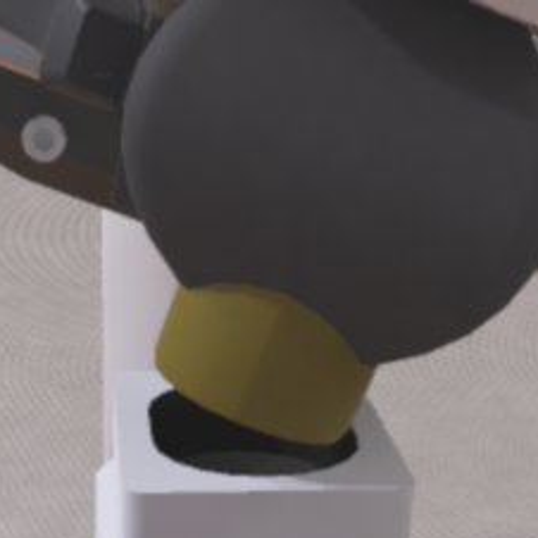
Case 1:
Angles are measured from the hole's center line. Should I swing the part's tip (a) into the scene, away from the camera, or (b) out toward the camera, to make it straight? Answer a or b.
a

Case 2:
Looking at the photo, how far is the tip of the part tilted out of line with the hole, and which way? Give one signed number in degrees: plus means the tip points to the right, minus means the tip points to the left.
-20°

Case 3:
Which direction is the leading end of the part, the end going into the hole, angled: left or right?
left

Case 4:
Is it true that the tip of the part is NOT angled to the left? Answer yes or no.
no

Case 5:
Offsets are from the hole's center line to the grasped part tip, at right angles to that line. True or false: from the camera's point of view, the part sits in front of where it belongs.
True

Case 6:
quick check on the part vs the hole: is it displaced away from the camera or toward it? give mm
toward the camera, 1.7 mm

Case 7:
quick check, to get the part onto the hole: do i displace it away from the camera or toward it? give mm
away from the camera, 1.7 mm
